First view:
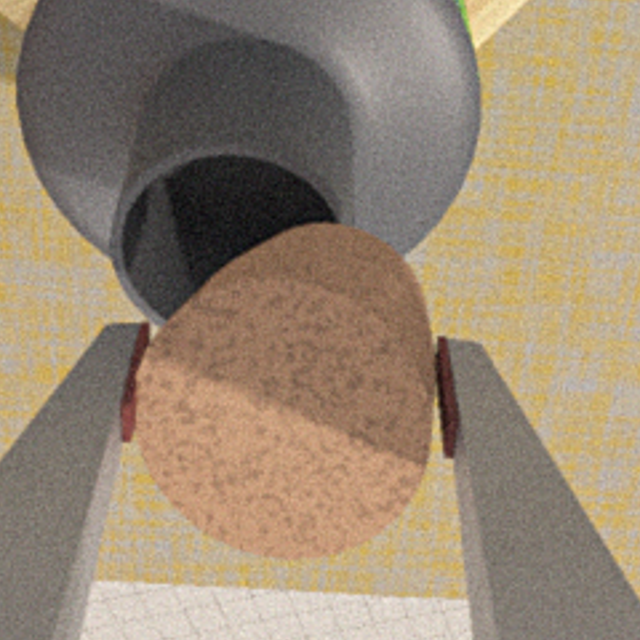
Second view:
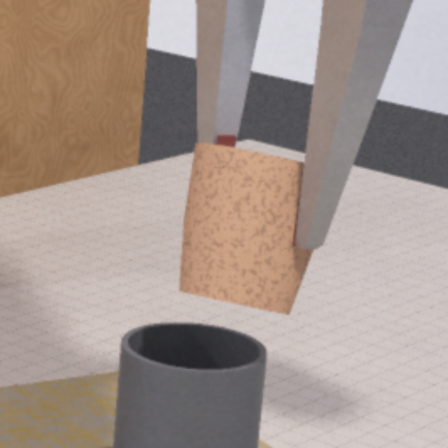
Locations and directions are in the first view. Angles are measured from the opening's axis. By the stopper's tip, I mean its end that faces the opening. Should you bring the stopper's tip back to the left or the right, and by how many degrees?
The left, 10°
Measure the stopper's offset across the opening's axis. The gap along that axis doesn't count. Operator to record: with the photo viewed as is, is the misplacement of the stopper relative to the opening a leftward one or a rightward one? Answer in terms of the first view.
Rightward
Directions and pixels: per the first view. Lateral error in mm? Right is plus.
14.9 mm
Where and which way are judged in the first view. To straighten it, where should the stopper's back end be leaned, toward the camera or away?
It should be leaned away from the camera.
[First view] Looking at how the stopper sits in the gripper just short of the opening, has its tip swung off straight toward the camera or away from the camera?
Its tip has swung 16° away from the camera.
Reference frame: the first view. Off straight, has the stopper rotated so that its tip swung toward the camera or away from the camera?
Away from the camera
